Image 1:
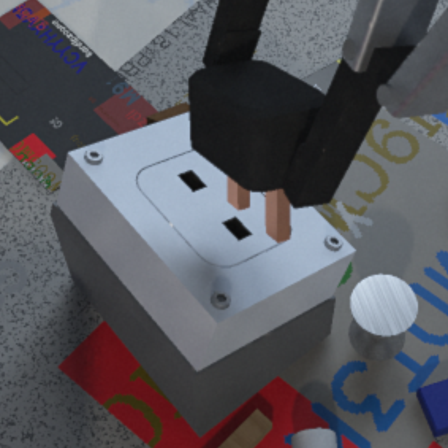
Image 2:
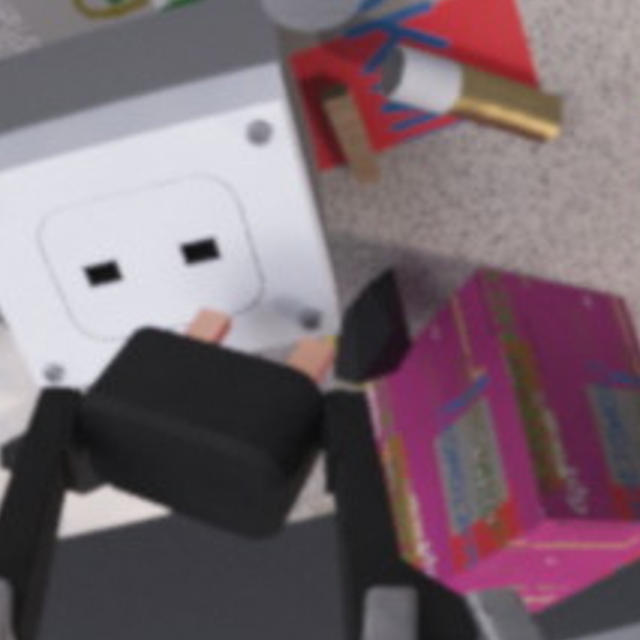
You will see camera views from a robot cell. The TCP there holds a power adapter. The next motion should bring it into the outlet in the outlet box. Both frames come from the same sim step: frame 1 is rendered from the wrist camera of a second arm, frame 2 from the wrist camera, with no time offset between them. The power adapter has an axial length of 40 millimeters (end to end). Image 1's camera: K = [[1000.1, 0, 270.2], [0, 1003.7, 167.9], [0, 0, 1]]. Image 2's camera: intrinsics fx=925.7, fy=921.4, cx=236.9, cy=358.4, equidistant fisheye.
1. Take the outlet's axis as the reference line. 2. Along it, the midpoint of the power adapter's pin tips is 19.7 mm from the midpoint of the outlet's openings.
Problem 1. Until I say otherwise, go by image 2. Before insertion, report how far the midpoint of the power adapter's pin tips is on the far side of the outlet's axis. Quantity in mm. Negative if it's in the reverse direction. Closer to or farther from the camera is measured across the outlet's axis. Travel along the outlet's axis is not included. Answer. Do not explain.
1.4
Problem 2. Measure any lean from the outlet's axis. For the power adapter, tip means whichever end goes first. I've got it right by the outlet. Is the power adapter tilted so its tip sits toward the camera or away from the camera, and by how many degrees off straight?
Tip toward the camera, 9.0°
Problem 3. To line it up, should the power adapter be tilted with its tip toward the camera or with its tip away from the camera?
Tilt it 9.0° with its tip away from the camera.
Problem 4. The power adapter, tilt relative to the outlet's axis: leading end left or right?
Right
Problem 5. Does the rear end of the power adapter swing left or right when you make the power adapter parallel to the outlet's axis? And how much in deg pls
Right, 23.1 degrees
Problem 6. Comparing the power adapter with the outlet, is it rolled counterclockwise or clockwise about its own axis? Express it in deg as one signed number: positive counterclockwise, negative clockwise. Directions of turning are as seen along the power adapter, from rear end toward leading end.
-15.0
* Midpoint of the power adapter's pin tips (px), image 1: (257, 221)
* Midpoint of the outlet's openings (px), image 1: (214, 204)
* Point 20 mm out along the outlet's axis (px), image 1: (231, 156)
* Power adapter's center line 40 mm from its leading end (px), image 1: (256, 83)
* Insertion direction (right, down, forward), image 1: [-0.29, 0.71, 0.64]
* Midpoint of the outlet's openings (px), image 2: (151, 262)
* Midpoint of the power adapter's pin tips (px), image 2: (267, 330)
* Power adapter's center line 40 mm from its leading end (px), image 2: (174, 475)
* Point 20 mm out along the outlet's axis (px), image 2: (141, 316)
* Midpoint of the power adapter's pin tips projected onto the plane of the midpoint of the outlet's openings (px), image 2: (266, 277)
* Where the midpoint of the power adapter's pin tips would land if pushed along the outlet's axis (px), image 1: (238, 267)
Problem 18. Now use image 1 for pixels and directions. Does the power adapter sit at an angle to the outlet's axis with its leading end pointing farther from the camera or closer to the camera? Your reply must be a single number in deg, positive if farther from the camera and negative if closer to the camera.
-14.5
